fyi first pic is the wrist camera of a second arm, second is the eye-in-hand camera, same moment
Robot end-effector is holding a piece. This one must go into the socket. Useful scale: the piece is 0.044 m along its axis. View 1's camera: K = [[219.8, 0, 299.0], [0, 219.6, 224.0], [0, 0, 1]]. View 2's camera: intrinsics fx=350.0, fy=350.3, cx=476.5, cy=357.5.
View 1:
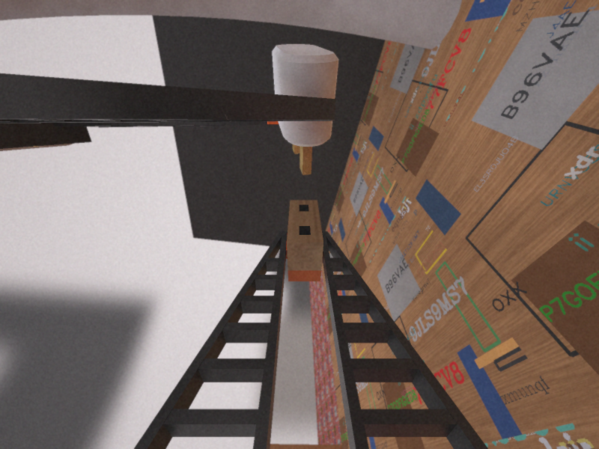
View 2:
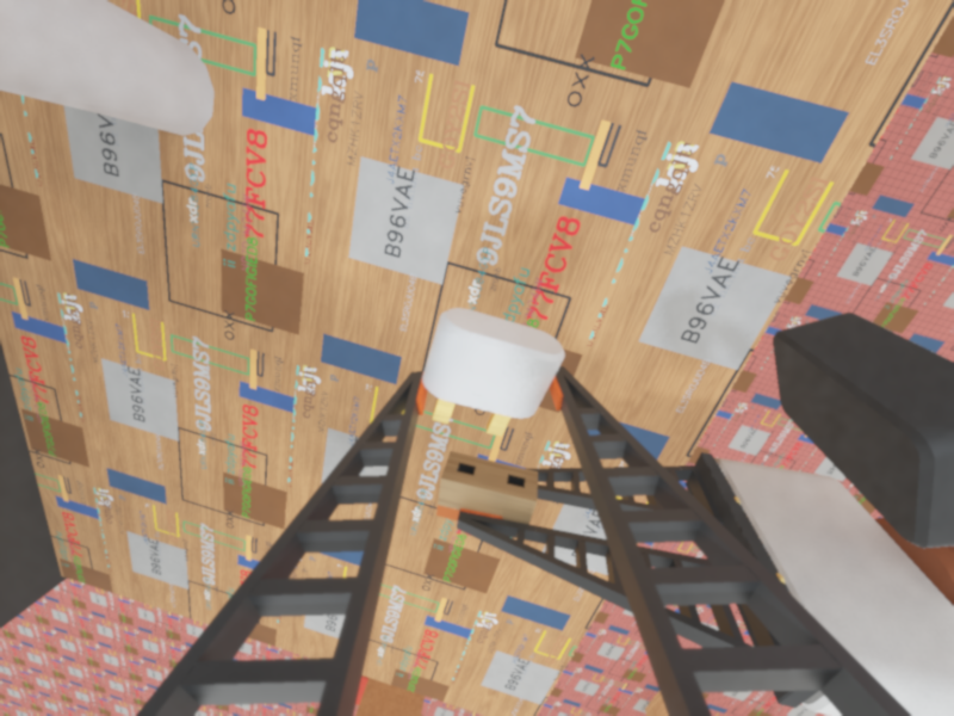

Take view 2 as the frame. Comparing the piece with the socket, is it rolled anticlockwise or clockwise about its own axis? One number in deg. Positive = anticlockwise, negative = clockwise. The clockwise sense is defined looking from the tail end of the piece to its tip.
+11
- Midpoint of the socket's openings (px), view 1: (304, 218)
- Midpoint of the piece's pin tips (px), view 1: (300, 160)
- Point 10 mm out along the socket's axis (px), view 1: (304, 200)
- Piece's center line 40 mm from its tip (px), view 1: (301, 63)
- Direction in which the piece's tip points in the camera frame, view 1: [0.00, 0.73, 0.68]
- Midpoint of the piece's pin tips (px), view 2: (467, 425)
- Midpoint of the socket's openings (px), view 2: (491, 474)
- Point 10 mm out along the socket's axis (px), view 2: (494, 458)
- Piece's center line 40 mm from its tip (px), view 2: (501, 341)
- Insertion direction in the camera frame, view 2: [-0.14, 0.85, 0.50]
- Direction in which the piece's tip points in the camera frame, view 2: [-0.30, 0.81, 0.51]
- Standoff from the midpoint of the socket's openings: 26 mm
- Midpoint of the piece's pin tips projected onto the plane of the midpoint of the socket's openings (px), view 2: (459, 470)
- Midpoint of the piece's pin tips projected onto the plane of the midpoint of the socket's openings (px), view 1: (300, 205)
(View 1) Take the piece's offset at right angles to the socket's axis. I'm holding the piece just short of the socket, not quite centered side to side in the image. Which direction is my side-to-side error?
Leftward.
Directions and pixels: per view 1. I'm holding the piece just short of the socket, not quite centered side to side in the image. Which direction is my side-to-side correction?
Rightward.
